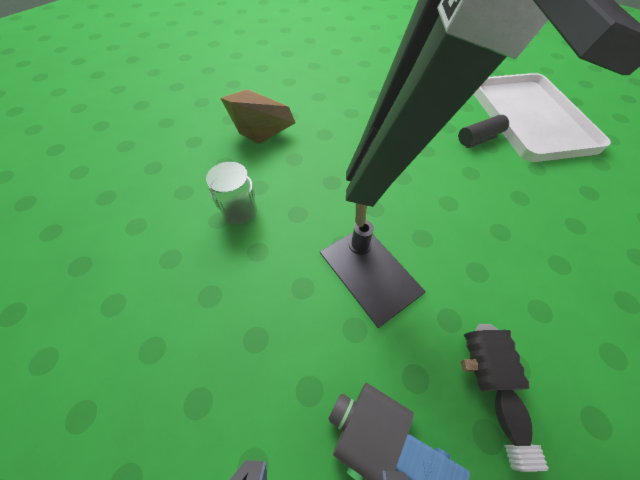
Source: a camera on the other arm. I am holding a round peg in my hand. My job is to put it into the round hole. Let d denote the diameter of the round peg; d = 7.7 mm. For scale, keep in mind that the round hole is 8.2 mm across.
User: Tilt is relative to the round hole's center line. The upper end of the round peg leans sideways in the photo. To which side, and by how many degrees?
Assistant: Left, 5°
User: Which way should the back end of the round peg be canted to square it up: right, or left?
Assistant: It should be canted right.
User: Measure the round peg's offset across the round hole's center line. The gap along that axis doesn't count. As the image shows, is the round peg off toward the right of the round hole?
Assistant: No
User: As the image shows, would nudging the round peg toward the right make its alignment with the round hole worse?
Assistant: No
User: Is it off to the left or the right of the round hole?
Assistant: left
